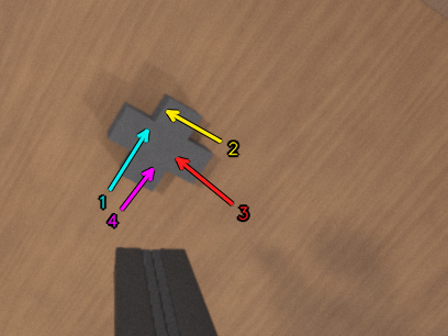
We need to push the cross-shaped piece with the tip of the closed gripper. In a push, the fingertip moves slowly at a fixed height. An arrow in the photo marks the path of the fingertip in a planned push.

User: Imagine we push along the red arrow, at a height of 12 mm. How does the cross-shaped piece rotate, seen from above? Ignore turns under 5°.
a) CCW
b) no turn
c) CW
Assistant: b
